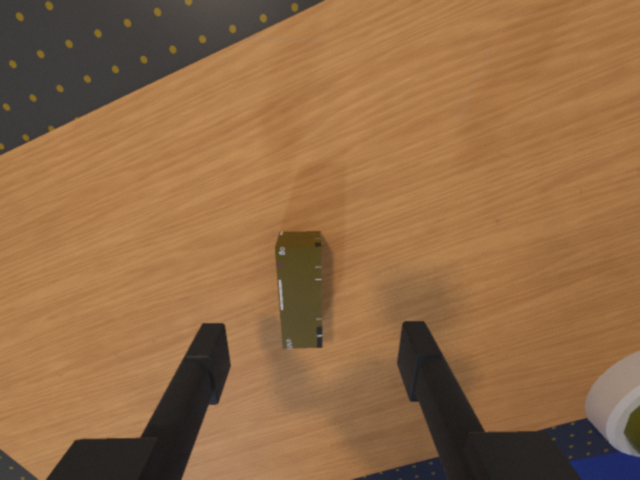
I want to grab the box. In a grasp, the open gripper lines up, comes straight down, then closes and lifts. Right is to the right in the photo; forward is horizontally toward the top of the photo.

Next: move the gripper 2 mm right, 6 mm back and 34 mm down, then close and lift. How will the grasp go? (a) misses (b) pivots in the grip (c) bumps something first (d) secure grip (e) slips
d

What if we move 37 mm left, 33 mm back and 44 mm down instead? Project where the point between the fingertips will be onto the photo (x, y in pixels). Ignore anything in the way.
(255, 337)

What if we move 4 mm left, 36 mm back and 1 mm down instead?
(306, 401)

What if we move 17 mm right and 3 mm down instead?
(351, 339)

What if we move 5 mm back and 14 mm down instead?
(314, 333)
